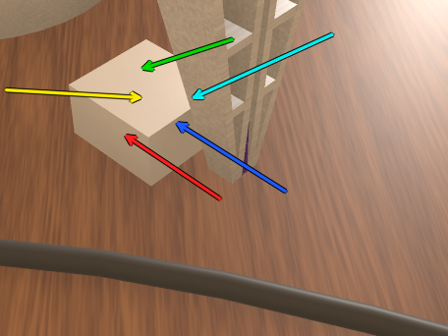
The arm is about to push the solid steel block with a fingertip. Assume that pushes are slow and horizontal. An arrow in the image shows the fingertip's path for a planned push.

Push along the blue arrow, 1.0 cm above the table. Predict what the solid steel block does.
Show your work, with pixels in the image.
The push goes from (285, 191) to (178, 123).
In the image, it goes mostly left.
The center of mass is at (148, 109).
The push's line passes through the center of mass.
Pushing left, through the center of mass, slides it with almost no turn.
Answer: It slides along with almost no turn.
